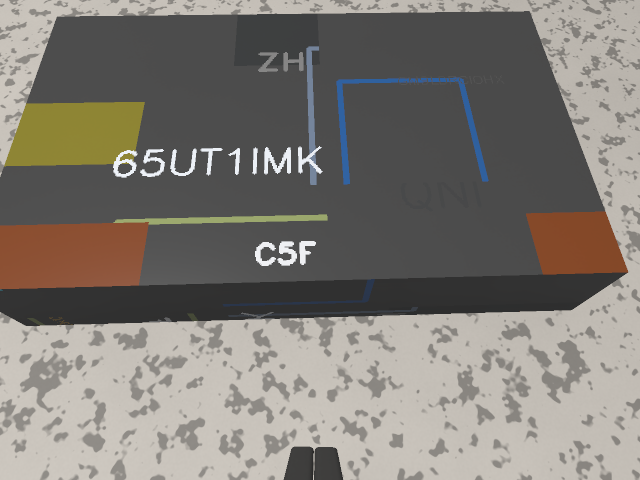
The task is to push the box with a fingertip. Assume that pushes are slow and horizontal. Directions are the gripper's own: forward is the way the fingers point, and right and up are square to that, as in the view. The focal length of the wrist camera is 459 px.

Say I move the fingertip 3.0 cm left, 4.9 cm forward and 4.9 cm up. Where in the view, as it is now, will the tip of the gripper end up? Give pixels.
[219, 196]

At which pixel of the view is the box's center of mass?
[299, 155]

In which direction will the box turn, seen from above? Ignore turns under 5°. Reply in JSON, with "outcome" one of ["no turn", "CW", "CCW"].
{"outcome": "CW"}

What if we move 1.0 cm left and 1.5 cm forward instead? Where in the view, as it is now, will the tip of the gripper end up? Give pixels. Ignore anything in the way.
[275, 418]

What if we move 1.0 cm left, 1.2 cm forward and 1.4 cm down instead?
[272, 472]

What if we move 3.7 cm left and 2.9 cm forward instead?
[184, 382]
